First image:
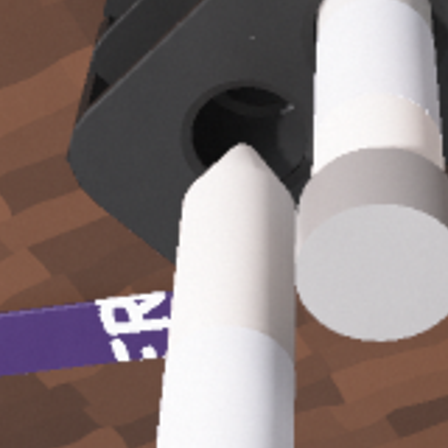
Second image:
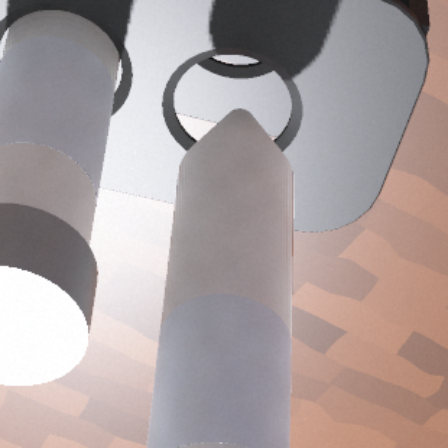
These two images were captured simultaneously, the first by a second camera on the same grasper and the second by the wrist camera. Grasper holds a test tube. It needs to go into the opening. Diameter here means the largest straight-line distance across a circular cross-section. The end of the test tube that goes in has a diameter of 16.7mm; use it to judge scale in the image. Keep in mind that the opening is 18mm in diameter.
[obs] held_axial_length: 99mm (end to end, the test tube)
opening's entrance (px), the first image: [249, 142]
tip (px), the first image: [243, 156]
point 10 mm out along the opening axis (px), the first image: [245, 180]
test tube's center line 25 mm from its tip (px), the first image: [237, 258]
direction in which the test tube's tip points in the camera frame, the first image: [-0.01, -0.75, 0.66]
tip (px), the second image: [240, 120]
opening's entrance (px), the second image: [232, 110]
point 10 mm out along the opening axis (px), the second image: [229, 150]
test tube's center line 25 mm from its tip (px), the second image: [233, 225]
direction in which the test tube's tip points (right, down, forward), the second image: [-0.01, -0.75, 0.66]
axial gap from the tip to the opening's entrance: 2.3 mm
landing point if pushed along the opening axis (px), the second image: [240, 111]
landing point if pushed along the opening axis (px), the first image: [244, 147]
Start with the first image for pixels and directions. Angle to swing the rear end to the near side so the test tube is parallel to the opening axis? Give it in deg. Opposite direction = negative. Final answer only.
0
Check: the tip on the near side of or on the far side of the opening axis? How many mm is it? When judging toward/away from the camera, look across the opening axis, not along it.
1.0 mm to the far side
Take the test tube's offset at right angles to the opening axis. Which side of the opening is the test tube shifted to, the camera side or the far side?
The far side, 1.0 mm.
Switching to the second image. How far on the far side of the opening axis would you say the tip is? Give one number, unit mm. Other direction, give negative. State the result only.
0.1
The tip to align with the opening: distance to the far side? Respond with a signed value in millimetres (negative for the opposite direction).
-0.1
